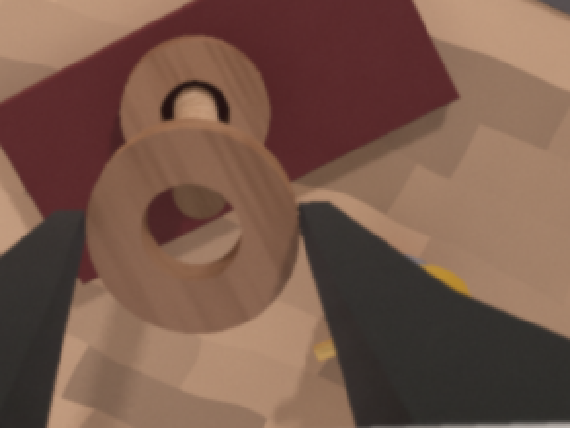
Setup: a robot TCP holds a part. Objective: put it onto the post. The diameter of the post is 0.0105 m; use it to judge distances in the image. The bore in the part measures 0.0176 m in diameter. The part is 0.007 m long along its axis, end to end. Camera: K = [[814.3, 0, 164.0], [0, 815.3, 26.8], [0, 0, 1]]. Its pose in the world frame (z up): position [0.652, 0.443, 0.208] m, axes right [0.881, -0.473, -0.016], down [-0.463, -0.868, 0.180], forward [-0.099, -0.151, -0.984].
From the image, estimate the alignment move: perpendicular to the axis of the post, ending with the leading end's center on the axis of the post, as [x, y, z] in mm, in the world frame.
[2.5, 2.2, 0.0]
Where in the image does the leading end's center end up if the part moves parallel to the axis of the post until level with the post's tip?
(194, 207)
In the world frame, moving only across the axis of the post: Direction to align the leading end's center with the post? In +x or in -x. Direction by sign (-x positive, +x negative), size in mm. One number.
-3
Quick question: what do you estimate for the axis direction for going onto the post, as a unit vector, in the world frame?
[0.00, 0.00, -1.00]
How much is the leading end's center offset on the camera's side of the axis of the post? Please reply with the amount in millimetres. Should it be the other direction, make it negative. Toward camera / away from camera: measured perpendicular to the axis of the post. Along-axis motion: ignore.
-3
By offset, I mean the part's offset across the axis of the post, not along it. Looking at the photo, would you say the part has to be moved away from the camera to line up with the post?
No
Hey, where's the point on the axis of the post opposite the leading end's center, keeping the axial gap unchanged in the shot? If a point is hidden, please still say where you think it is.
(201, 201)
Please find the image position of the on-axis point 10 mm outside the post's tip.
(202, 213)
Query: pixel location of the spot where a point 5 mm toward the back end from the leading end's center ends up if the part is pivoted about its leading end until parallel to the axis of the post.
(195, 229)
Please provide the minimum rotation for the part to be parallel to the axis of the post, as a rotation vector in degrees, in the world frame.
[6, 4, 0]
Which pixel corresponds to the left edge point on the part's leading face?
(95, 219)
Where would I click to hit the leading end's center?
(194, 217)
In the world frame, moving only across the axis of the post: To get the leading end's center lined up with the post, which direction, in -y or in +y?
+y
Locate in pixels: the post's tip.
(200, 192)
